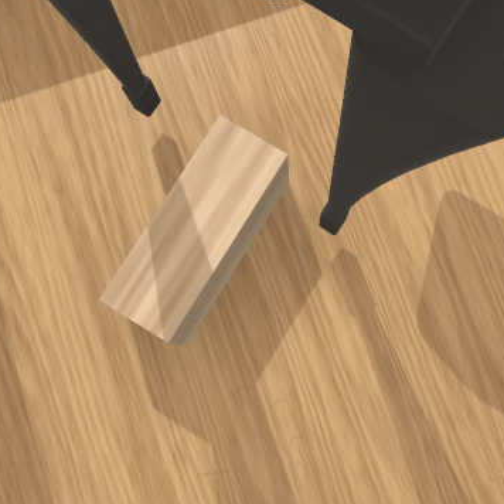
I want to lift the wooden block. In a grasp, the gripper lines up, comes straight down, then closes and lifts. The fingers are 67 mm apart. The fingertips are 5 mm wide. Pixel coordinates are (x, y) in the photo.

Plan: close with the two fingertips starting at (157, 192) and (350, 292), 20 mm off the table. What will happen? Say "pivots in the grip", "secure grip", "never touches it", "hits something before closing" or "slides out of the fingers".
secure grip
